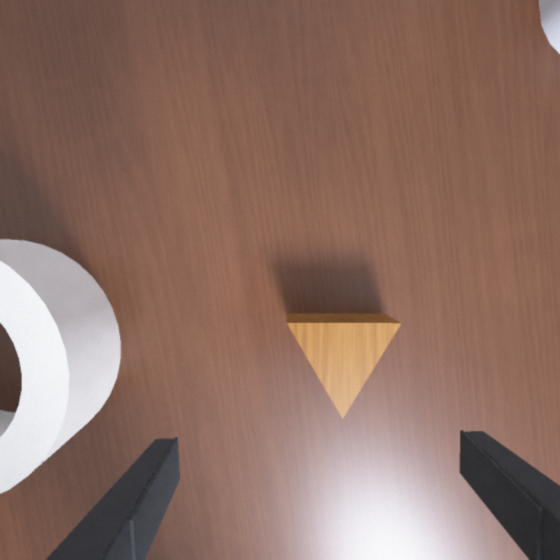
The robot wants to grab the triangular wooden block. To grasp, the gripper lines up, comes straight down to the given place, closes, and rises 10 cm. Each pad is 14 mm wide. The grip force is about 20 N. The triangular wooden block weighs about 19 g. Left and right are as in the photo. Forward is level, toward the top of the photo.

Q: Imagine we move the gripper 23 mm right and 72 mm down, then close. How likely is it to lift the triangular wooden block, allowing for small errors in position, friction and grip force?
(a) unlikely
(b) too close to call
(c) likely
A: b

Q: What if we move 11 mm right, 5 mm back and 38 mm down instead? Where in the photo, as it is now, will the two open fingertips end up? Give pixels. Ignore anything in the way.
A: [232, 416] and [441, 411]

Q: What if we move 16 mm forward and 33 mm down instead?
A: [201, 370] and [419, 364]

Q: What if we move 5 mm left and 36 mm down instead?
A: [190, 406] and [401, 401]

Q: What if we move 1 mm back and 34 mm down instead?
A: [203, 411] and [417, 406]
